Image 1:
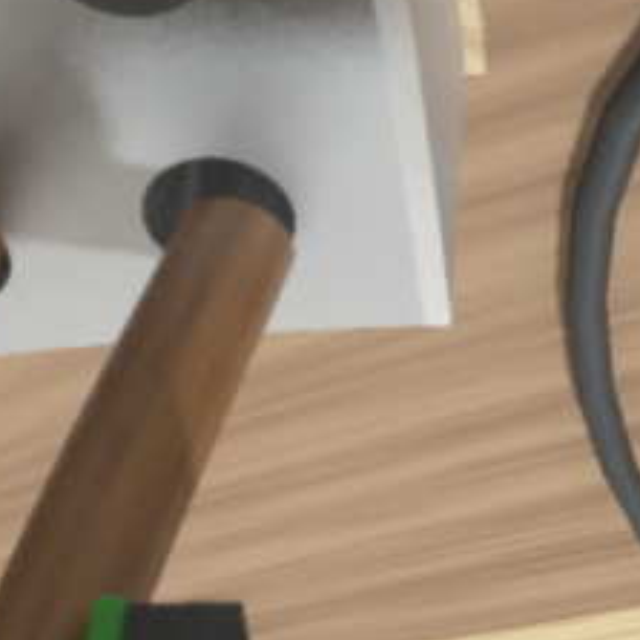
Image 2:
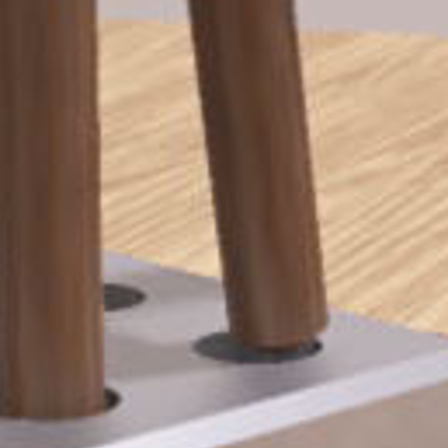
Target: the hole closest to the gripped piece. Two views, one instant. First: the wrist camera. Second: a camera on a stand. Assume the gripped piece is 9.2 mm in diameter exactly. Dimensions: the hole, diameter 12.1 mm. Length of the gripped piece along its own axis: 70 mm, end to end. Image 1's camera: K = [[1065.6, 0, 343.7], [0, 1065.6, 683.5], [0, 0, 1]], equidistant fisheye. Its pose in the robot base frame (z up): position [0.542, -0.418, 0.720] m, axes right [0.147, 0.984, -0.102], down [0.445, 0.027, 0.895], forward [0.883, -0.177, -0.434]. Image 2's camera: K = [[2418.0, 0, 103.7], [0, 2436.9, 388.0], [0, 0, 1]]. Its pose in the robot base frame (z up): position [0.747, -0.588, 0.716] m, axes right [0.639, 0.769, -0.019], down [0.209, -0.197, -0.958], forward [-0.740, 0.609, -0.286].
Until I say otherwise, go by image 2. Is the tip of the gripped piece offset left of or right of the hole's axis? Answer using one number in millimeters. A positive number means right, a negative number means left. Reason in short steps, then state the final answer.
Leading end at (280, 336), hole at (257, 345)
Gap along the axis ≈ 0.8 mm
Pushed straight in, it lands at (280, 344)
Its miss has a component of 22.8 px right
Scale that way ≈ 10.97 px/mm
Offset = 22.8 / 10.97 = 2.1 mm
Answer: 2.1
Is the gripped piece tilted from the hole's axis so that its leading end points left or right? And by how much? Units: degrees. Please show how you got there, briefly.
Leading end at (280, 336)
20 mm back along its center line: (255, 127)
If it were straight, that would be at (280, 117)
The difference has a component of 25.2 px left
At about 11.33 px/mm, that's 25.2 / 11.33 = 2.2 mm
Its rear end leans asin(2.2 / 20) = 6° that way, so its leading end points right
Answer: right, 6°
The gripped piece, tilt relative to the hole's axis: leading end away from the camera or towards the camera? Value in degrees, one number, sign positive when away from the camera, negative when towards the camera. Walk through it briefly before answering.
If it were straight, the gripped piece would be seen about 75° from end-on
It's seen about 66° from end-on
Its rear end leans 75 - 66 = 9° towards the camera, so its leading end points away from the camera
Answer: 9
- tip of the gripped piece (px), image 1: (241, 234)
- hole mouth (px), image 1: (218, 218)
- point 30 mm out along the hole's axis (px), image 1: (132, 539)
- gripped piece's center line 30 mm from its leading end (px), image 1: (88, 561)
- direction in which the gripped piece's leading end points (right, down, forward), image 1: [0.27, -0.89, 0.37]
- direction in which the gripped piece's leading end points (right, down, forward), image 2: [0.14, 0.90, 0.41]
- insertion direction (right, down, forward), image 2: [0.02, 0.96, 0.29]
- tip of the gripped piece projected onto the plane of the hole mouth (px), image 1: (243, 228)
